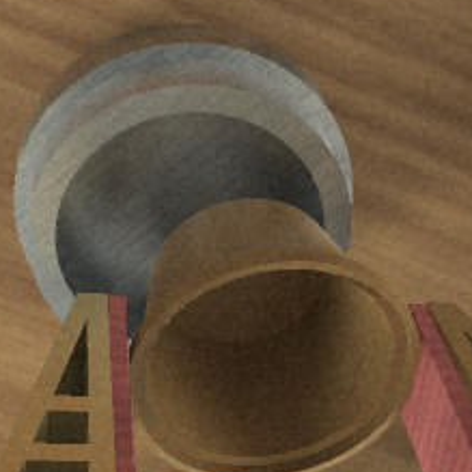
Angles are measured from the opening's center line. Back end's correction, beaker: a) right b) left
b
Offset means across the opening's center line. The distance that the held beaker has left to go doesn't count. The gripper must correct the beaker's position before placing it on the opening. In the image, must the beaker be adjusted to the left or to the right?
To the left
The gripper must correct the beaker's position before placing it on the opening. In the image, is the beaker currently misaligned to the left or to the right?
To the right
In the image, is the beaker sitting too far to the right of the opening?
Yes
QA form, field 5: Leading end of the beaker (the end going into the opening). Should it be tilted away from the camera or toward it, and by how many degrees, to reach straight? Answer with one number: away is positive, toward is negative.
8°
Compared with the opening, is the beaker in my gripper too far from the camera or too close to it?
It's too far from the camera.
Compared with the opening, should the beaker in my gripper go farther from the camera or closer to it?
It should go closer to the camera.
